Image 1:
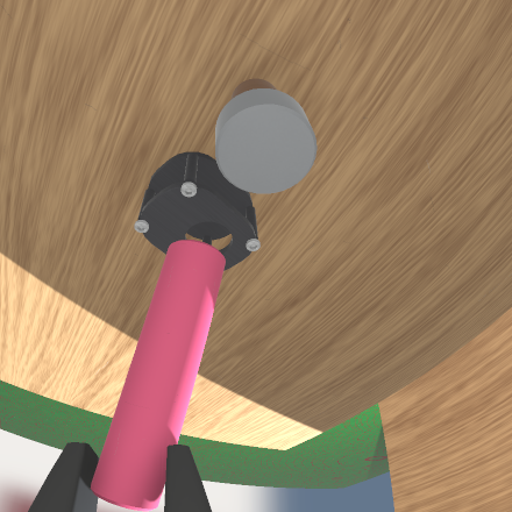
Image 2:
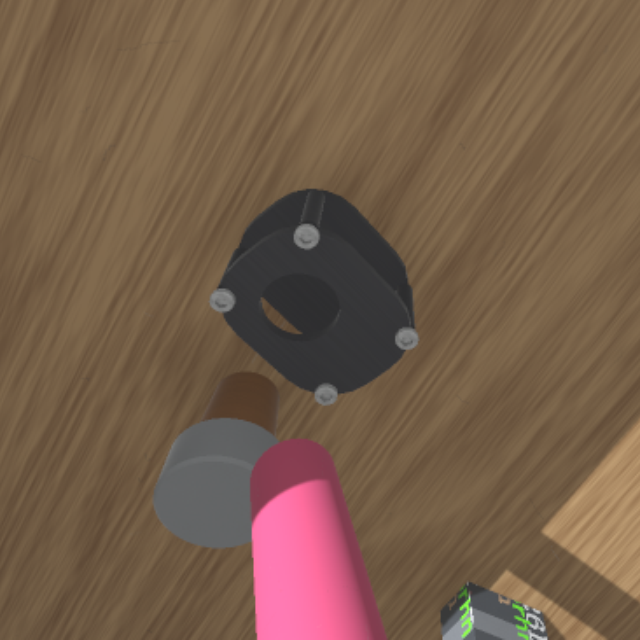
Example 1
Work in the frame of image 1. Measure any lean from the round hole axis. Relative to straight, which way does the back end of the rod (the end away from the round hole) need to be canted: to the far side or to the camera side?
Camera side
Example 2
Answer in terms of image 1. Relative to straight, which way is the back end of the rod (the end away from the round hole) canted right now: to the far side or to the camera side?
Far side
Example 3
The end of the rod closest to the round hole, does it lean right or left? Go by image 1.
It leans right.
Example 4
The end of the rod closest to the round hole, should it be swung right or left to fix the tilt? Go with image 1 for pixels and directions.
It should be swung left.
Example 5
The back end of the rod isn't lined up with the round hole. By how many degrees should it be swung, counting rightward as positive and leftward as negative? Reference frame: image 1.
+10°
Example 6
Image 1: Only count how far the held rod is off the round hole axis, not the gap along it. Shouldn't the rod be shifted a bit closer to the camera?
No
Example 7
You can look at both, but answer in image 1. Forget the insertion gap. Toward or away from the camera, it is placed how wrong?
Too much toward the camera
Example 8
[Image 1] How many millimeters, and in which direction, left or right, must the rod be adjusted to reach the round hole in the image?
4 mm, right
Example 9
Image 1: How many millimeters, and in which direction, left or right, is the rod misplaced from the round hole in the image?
4 mm, left
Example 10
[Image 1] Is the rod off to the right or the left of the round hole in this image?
The left
